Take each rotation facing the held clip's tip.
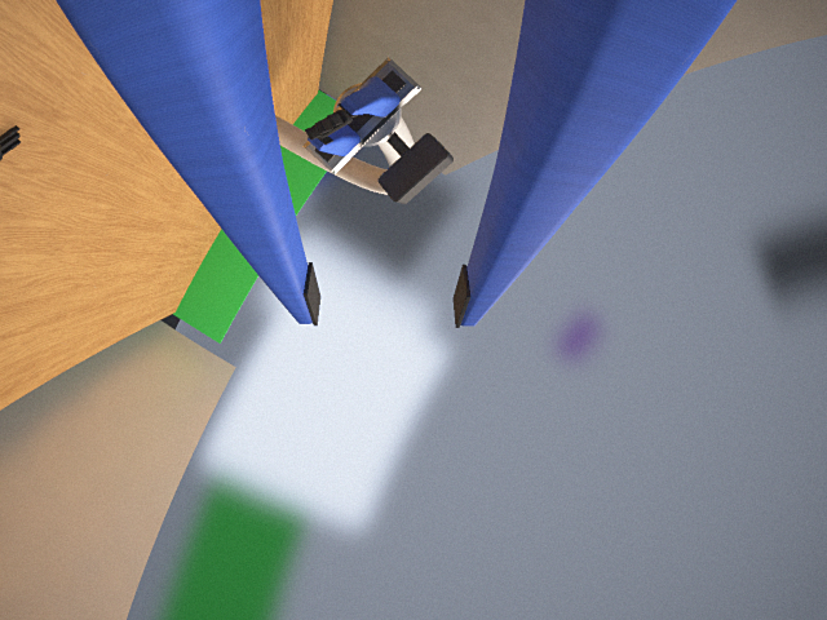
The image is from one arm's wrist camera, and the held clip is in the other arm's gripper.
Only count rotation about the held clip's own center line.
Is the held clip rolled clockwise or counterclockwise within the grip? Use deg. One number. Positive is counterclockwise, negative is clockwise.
-16
